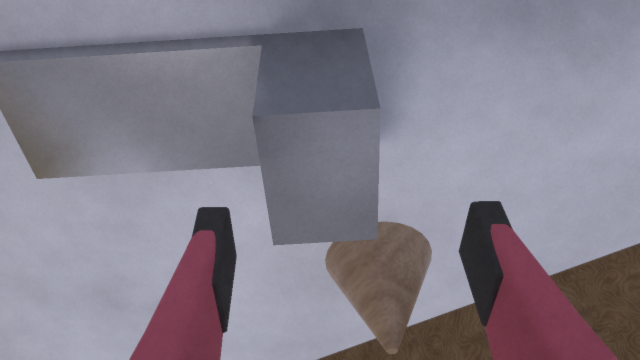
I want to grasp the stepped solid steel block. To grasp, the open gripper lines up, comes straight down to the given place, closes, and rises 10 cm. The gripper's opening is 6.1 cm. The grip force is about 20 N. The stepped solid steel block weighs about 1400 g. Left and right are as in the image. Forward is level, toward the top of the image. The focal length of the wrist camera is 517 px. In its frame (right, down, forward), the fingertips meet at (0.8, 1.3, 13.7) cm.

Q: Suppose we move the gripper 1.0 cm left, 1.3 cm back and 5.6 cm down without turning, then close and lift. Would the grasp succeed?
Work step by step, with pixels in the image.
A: Open fingertips: (225, 148) and (393, 144)
Their height above the table: 3.4 cm
Way in: clear.
The fingers overlap it by 2.3 cm from their tips.
Width at the pads: 3.7 cm
Once gripped, the pads press on it head-on.
Weight: about 1400 g
Center of mass: (258, 126), 2.2 cm horizontally from the middle of where it's gripped
The pads can hold that.
Answer: Yes.
